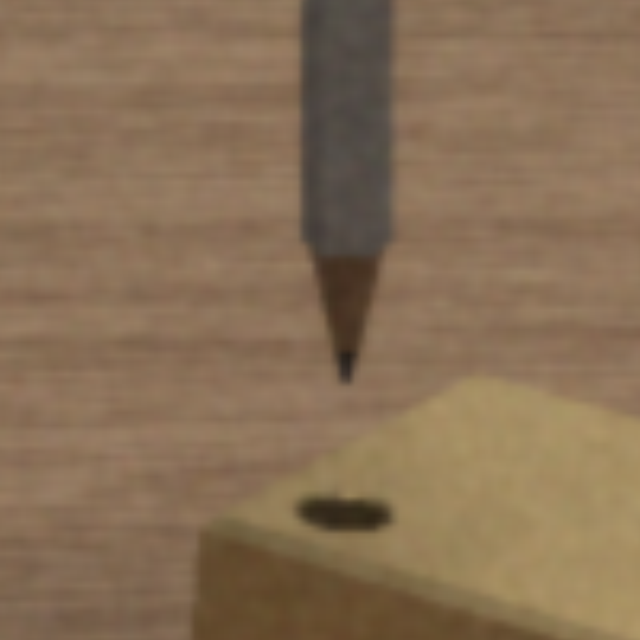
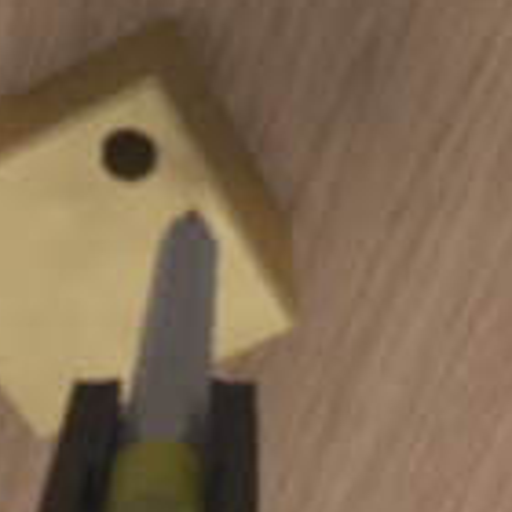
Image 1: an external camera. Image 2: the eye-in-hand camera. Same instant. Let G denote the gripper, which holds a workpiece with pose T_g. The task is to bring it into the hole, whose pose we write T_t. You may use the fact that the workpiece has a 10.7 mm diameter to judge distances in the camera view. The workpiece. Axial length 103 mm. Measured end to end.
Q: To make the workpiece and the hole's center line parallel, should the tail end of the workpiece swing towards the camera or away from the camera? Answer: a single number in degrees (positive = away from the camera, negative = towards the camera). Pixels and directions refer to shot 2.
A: +4

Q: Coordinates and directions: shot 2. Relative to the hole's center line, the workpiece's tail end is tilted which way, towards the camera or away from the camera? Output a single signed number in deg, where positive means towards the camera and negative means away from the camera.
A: +4

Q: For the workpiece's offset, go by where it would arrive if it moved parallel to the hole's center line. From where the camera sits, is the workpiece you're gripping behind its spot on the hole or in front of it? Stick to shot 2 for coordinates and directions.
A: Behind

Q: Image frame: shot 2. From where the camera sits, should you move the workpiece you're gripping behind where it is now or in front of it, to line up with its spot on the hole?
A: In front

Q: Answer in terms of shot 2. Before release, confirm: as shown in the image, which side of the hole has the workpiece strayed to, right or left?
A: Right

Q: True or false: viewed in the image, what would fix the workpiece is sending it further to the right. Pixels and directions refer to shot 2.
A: False
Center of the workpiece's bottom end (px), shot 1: [345, 382]
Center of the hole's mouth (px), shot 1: [344, 511]
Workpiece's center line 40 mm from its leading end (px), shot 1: [348, 63]
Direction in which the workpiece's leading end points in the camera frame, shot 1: [-0.02, 0.95, 0.31]
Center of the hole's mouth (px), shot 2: [129, 156]
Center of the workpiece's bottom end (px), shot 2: [193, 209]
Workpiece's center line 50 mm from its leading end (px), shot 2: [179, 318]
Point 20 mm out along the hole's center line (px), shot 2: [118, 194]
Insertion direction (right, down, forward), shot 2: [-0.01, -0.40, 0.92]
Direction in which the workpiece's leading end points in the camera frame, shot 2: [-0.02, -0.33, 0.94]
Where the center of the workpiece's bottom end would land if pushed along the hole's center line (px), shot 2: [195, 189]
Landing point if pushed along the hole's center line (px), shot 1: [339, 463]
